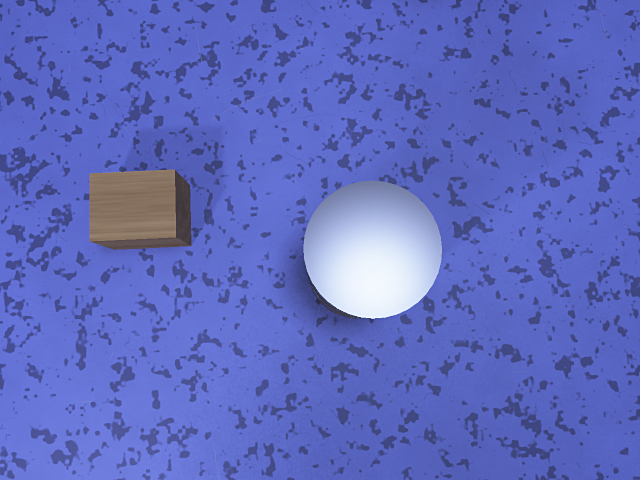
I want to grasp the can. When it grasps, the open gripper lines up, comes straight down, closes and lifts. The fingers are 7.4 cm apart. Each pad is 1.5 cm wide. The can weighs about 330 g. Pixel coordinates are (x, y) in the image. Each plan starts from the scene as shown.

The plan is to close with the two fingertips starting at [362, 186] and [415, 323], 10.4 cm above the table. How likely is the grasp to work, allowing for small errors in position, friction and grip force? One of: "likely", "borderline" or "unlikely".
borderline

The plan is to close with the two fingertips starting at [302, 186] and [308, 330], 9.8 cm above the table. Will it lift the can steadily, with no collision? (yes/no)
no

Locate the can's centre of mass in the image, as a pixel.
[363, 260]

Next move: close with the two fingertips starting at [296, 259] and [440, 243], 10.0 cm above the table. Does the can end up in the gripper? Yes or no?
Yes

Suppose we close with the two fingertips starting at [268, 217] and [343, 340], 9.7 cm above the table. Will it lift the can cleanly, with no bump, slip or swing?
No.

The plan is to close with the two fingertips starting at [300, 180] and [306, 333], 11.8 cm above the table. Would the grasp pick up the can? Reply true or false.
false

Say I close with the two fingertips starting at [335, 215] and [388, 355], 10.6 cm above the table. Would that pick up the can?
No.

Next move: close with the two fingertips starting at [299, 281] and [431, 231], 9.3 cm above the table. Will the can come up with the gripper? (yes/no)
yes

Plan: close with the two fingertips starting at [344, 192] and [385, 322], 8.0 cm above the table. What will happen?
It's held firmly, and lifts cleanly.

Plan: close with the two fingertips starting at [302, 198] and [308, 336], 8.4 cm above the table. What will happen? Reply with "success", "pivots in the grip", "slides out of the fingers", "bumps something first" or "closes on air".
slides out of the fingers
